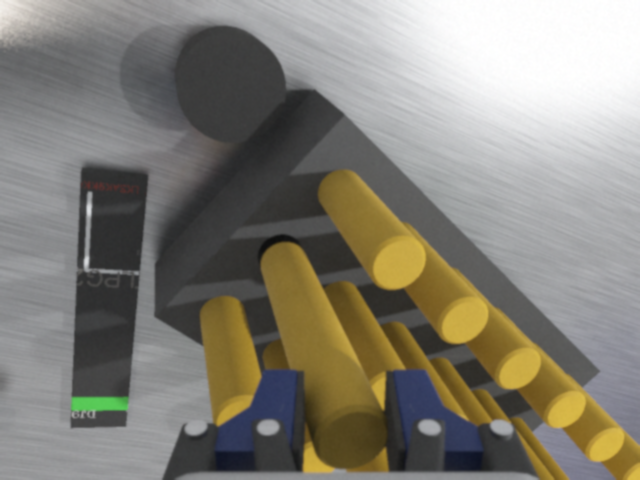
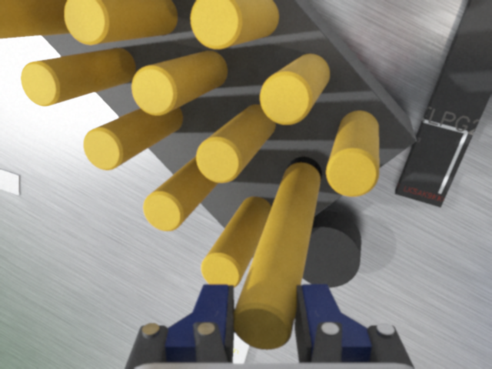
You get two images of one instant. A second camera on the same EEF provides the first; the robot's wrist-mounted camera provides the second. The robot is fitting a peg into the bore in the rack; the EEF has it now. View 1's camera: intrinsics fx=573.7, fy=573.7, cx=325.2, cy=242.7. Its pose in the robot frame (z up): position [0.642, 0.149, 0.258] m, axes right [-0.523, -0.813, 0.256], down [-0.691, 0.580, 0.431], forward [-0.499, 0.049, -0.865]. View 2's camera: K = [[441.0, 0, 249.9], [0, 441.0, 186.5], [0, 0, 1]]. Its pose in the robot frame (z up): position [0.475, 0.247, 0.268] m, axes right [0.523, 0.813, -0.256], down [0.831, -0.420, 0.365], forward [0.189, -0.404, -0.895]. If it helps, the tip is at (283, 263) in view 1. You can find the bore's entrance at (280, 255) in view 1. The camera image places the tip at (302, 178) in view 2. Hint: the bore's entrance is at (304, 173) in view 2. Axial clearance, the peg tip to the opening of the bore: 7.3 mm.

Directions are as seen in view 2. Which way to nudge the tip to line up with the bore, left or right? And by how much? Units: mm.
0.1 mm left
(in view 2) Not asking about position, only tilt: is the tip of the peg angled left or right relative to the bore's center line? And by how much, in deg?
4° left
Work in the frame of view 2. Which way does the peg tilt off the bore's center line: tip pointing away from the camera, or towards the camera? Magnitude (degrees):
4° towards
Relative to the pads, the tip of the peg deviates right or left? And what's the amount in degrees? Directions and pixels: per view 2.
13° right
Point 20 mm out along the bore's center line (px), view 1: (290, 278)
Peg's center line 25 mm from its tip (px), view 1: (294, 289)
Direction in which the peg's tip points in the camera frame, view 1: [-0.22, -0.36, 0.91]
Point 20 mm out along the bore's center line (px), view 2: (298, 187)
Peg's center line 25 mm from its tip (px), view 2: (295, 201)
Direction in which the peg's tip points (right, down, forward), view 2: [0.22, -0.44, 0.87]
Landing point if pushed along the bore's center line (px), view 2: (304, 173)
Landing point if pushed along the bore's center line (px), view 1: (280, 255)
